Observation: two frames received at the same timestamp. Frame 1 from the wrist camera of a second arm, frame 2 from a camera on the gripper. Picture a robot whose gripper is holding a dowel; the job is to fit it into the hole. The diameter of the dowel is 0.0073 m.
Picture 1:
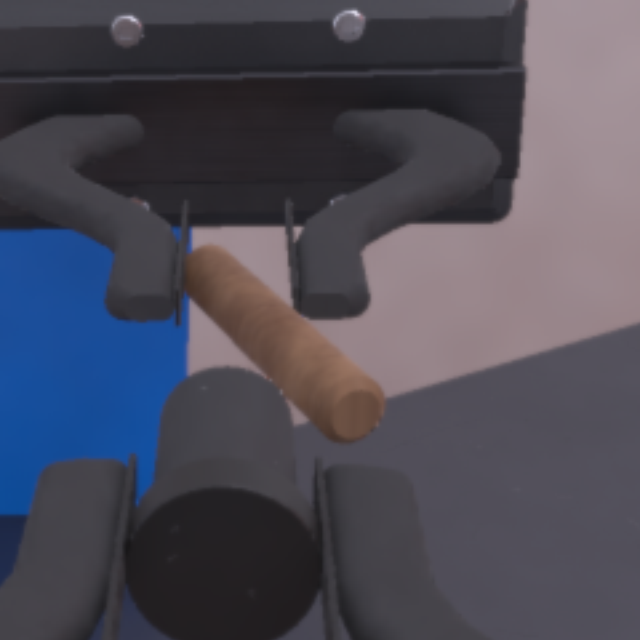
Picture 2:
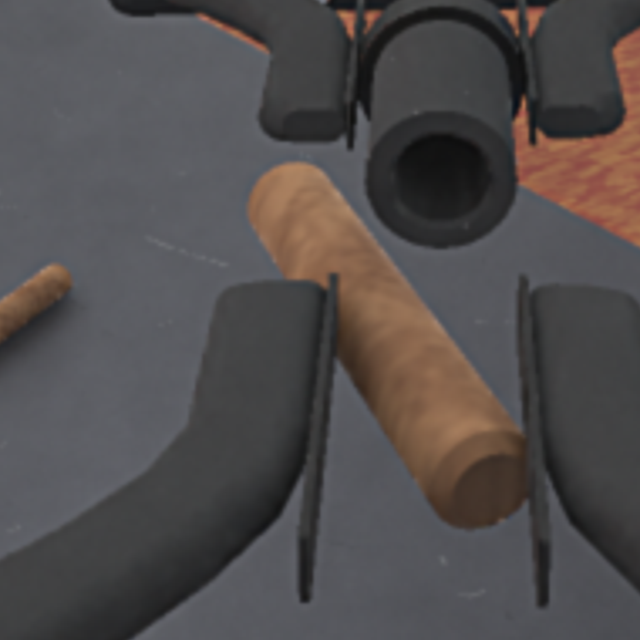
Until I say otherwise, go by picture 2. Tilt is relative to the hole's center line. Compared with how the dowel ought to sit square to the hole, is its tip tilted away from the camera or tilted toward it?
Away from the camera
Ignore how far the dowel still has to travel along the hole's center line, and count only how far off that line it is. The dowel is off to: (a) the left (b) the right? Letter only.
a
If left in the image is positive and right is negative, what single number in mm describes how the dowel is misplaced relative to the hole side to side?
+12.4 mm
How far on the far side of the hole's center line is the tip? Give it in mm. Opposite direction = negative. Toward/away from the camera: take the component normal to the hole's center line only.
1.3
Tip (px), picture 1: (356, 414)
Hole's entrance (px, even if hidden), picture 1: (226, 426)
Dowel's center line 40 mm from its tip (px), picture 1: (212, 278)
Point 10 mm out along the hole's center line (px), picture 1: (227, 382)
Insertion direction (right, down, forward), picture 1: [-0.05, 0.42, -0.90]
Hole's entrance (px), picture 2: (441, 180)
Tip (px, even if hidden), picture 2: (287, 198)
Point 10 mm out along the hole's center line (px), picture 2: (441, 236)
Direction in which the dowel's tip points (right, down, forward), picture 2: [-0.33, -0.42, 0.84]
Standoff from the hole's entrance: 3.1 mm
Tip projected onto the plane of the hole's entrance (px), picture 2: (290, 182)
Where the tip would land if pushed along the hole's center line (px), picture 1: (358, 428)
